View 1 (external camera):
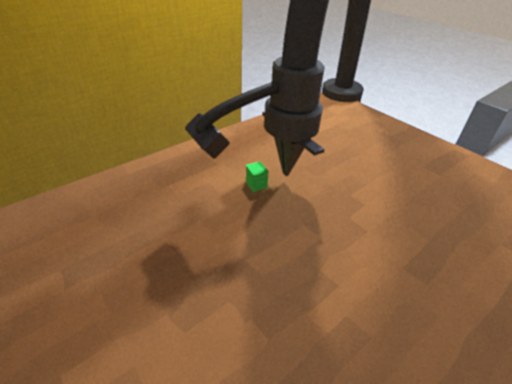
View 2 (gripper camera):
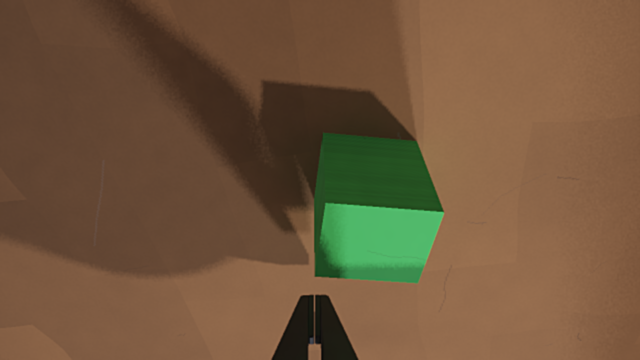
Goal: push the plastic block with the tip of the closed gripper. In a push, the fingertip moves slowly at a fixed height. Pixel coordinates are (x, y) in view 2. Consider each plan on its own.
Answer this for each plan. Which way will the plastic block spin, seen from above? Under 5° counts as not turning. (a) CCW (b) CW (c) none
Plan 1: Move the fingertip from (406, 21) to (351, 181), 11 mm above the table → a
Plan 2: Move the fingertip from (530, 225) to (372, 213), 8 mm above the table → b
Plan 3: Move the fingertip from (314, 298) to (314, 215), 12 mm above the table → b
